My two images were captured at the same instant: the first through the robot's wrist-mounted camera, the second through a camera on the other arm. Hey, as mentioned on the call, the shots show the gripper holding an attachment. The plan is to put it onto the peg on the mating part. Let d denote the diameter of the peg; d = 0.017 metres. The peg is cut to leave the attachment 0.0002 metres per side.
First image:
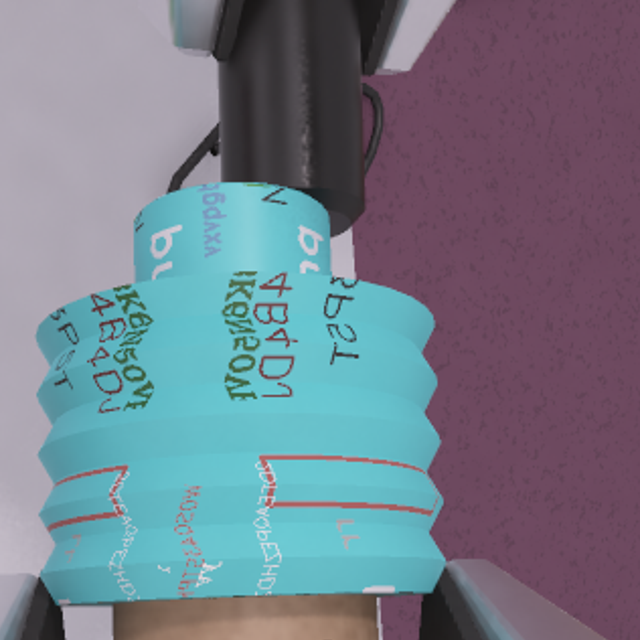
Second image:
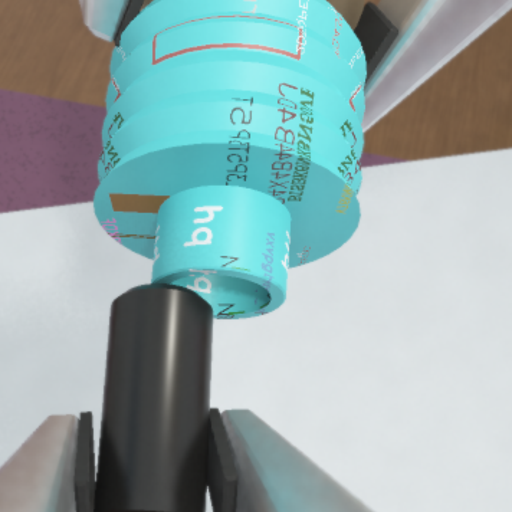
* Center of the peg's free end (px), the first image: [294, 227]
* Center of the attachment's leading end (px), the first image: [231, 224]
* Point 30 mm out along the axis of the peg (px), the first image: [301, 480]
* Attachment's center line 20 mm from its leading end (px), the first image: [237, 398]
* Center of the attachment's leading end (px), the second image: [217, 296]
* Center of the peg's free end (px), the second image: [162, 302]
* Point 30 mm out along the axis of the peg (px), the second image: [171, 147]
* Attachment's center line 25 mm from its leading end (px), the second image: [228, 158]
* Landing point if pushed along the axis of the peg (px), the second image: [217, 302]
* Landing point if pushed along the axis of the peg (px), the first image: [230, 215]
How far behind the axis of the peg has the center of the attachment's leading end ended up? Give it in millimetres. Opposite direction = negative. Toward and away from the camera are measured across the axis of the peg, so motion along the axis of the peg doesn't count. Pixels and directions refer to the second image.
-1
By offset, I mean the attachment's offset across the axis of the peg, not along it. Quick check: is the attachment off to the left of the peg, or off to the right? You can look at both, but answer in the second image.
It's off to the right.
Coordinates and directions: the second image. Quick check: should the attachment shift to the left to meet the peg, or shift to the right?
It should shift to the left.
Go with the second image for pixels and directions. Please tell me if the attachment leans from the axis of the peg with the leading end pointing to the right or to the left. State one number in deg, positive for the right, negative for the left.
-2
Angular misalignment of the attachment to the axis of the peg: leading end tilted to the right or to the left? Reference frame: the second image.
Left
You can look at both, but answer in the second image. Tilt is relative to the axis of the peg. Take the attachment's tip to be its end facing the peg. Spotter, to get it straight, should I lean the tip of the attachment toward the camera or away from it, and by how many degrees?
Toward the camera, 4°
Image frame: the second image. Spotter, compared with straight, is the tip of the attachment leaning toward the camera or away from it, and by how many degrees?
Away from the camera, 4°
